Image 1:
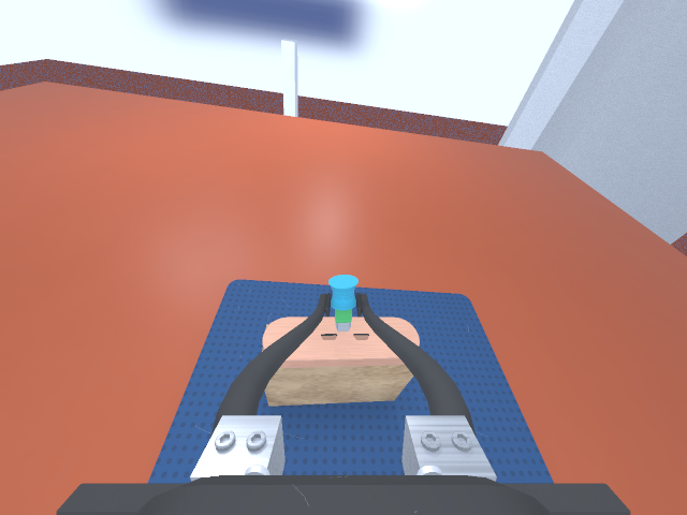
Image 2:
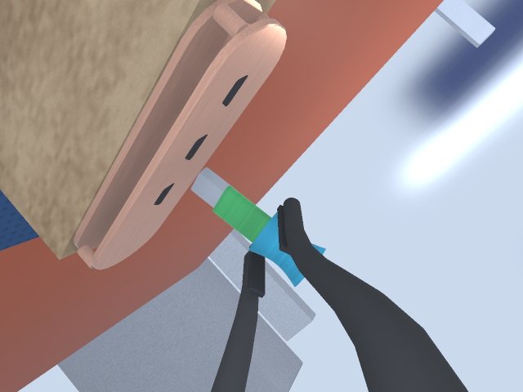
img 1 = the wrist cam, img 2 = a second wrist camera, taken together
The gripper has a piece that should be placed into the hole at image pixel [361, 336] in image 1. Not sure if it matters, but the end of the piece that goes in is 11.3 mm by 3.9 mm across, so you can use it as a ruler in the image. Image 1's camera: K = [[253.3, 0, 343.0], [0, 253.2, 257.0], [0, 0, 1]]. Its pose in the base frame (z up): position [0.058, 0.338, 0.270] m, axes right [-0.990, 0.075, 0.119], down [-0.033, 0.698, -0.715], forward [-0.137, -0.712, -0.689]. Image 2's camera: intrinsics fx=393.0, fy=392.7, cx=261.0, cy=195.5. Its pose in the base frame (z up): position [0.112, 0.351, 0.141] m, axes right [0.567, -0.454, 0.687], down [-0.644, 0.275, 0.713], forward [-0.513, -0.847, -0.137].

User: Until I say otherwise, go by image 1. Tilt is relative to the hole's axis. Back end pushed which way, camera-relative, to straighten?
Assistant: Toward the camera.

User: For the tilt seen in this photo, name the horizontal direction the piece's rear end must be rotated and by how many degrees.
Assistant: Right, 8°

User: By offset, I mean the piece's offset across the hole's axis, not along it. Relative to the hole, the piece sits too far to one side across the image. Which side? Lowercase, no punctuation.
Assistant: left
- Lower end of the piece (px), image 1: [343, 329]
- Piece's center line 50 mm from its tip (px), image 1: [343, 281]
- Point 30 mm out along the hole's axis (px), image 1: [368, 314]
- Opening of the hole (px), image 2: [163, 195]
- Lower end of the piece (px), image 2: [197, 179]
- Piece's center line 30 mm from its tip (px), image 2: [263, 231]
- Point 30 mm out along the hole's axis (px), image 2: [217, 254]
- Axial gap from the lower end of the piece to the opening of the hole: 0.0063 m
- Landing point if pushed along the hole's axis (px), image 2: [185, 167]
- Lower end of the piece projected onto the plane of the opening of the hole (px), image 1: [342, 333]
